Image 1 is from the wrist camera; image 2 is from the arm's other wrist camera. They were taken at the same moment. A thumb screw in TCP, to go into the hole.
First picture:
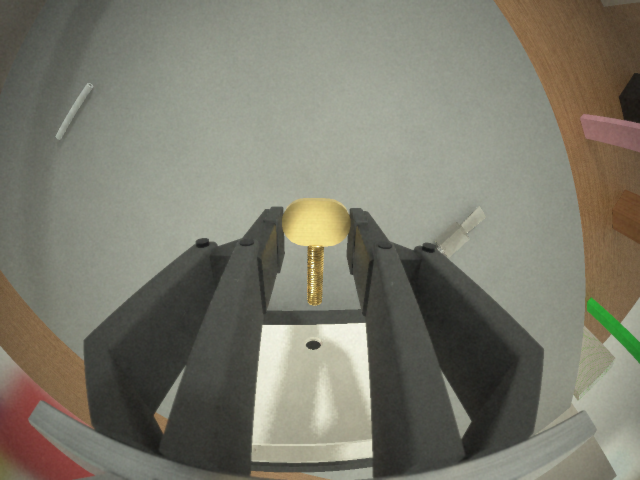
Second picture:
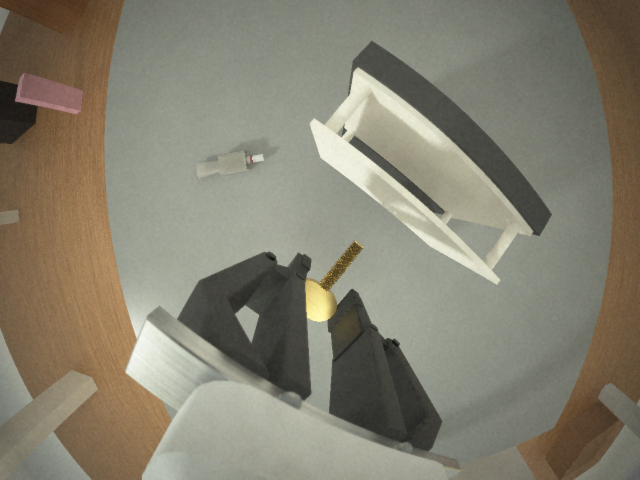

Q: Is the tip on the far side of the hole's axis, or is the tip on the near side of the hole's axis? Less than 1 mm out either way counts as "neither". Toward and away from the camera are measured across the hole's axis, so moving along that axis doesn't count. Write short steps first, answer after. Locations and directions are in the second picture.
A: The second picture: tip at [359, 243], hole at [390, 209]
The first picture: tip at [314, 301], hole at [313, 343]
Let g be the gap along the axis, d the offset away from the second picture's camera, and s the offset to the right in the second picture
s ≈ -1.6 mm
In the second picture it looks 26.3 mm out along the axis: 1.0 g + 0.09 d = 26.3
In the first picture it looks 21.9 mm out along the axis: 0.7 g + 0.69 d - 0.18 s = 21.9
Solving: g = 25.8 mm, d = 5.1 mm
=> Far side
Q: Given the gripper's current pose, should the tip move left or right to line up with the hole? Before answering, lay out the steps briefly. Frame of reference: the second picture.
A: Tip at [359, 243], hole at [390, 209]
Gap along the axis ≈ 25.9 mm
Pushed straight in, it lands at [387, 207]
Its miss has a component of 2.9 px left
Scale that way ≈ 1.8 px/mm
Offset = 2.9 / 1.8 = 1.6 mm
=> Right
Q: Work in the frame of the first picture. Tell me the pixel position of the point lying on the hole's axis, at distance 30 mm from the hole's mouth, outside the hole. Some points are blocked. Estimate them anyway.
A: [314, 301]
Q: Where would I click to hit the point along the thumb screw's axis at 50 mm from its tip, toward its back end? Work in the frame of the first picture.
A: [316, 208]
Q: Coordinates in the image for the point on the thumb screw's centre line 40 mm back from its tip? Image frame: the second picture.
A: [316, 295]
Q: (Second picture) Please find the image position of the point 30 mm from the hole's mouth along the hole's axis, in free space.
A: [356, 251]
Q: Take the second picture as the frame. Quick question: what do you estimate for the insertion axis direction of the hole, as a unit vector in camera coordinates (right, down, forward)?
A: [0.61, -0.78, -0.17]
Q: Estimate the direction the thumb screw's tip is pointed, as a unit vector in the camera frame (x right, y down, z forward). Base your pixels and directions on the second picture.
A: [0.61, -0.78, -0.17]
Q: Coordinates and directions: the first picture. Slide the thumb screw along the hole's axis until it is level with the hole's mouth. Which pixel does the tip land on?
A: [313, 336]
